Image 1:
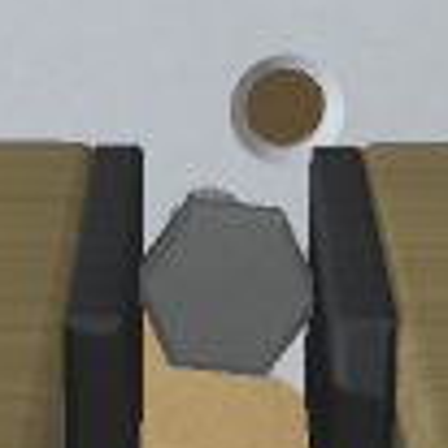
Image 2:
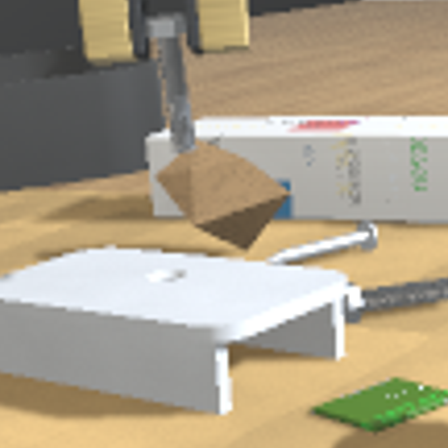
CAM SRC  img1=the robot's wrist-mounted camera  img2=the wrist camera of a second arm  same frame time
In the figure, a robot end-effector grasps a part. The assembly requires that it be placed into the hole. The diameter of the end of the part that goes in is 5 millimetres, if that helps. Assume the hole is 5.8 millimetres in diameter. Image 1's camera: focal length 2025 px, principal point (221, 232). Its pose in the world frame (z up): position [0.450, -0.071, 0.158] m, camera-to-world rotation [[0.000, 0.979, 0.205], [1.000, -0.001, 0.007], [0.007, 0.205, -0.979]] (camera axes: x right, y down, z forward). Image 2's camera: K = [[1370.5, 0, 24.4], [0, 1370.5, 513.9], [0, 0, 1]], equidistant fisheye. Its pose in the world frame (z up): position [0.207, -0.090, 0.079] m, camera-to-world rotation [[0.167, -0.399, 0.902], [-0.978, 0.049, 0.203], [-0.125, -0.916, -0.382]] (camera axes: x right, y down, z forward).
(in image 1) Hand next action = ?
Tilt the part's back end 5° down in the image, pivoting on its tip. Move the part 6 mm right and 3 mm up in the image. Then push it straight in.
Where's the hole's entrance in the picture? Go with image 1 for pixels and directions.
(286, 110)
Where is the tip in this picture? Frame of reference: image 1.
(208, 227)
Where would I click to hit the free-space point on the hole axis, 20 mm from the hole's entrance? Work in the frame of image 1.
(299, 157)
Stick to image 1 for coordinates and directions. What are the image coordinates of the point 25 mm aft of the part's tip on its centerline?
(226, 287)
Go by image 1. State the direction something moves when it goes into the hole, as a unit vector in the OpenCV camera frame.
[-0.01, -0.21, 0.98]
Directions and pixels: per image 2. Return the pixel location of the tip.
(184, 149)
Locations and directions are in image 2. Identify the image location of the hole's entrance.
(167, 275)
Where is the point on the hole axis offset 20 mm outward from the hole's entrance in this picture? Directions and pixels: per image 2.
(157, 176)
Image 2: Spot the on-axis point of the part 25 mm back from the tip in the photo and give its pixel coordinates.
(166, 25)
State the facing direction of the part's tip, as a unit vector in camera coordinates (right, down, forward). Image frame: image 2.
[0.17, 0.87, 0.46]
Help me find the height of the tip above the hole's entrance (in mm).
24 mm
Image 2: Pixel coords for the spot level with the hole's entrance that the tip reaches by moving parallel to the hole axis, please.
(196, 269)
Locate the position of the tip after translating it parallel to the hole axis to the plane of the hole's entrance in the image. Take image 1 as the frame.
(207, 159)
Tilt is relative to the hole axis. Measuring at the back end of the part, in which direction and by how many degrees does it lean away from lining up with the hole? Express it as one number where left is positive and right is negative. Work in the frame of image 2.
+2°
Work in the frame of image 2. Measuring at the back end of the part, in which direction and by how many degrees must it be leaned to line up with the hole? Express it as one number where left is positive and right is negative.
-2°
